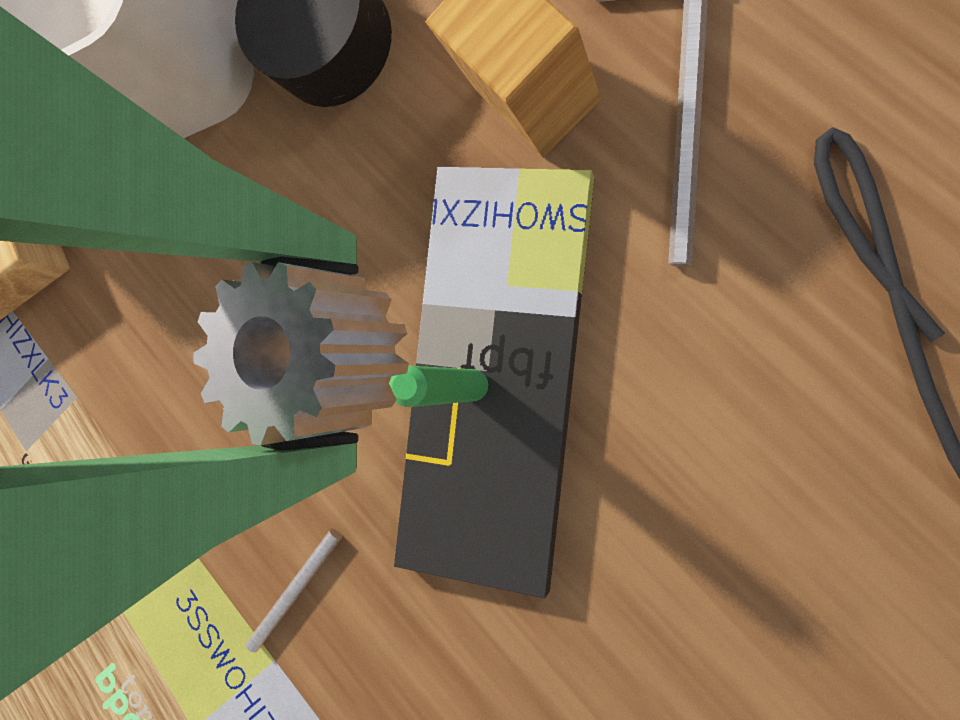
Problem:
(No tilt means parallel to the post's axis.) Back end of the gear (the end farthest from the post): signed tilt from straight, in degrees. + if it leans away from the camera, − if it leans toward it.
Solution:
8°

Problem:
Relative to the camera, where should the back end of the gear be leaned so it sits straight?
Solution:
Toward the camera

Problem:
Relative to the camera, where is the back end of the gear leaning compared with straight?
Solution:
Away from the camera

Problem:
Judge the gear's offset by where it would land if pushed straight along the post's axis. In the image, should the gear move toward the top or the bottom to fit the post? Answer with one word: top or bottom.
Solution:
bottom

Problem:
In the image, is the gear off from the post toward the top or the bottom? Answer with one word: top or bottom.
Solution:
top

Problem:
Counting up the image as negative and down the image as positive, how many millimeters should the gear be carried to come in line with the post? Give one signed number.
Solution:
+5.8 mm

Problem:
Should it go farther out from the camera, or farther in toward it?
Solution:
Farther out from the camera, 1.7 mm.

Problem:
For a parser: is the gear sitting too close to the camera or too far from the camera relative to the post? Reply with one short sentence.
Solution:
It is too close to the camera.

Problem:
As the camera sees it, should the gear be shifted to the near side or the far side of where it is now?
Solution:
the far side

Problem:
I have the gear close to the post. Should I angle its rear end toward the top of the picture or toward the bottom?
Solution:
Top
